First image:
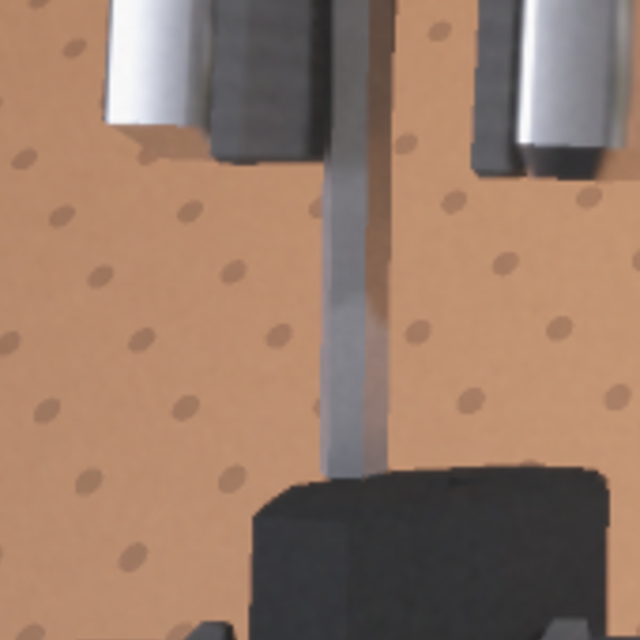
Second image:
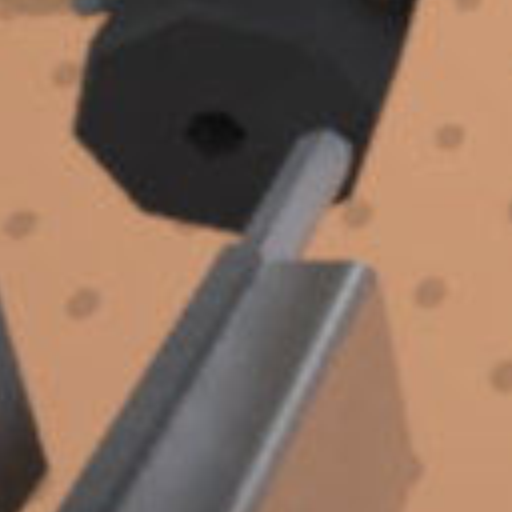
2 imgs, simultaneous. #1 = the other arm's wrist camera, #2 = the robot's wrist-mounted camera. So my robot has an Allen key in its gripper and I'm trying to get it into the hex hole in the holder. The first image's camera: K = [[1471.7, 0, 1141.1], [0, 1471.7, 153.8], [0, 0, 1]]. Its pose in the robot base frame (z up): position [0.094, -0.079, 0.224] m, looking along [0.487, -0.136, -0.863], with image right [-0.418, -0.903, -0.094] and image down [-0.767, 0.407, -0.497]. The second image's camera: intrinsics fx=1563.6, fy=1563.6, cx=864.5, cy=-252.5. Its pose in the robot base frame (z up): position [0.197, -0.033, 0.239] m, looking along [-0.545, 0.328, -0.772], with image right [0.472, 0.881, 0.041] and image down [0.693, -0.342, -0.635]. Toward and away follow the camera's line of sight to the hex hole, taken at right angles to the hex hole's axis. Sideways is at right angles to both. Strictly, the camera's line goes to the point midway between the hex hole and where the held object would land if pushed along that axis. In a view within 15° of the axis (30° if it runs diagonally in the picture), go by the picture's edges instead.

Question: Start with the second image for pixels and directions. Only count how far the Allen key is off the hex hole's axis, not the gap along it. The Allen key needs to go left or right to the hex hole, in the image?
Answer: Left
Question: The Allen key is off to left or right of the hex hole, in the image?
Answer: Right
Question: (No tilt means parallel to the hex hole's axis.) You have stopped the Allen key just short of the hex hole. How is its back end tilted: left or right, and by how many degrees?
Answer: Left, 5°
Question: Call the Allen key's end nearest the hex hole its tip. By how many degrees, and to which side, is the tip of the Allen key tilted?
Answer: 5° to the right
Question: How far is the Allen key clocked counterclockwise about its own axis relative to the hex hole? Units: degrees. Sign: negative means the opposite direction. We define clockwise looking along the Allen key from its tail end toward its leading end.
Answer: 15
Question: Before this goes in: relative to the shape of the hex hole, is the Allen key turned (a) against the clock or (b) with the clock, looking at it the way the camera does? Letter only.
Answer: a
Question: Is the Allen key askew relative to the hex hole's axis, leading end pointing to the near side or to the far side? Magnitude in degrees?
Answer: Far side, 4°
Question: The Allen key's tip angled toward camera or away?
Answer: away
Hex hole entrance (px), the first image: (451, 482)
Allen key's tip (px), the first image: (353, 475)
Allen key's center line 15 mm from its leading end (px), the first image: (356, 229)
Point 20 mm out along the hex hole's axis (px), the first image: (460, 148)
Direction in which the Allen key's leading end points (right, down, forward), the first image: [-0.02, 1.00, 0.02]
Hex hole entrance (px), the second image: (215, 134)
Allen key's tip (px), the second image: (325, 151)
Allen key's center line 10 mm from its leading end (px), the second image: (271, 249)
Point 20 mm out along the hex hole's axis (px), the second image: (93, 378)
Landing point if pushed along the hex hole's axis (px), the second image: (326, 148)
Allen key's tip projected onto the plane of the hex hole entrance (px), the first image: (353, 480)
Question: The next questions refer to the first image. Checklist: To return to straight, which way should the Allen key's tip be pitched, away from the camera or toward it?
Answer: The tip should be pitched 6° toward the camera.
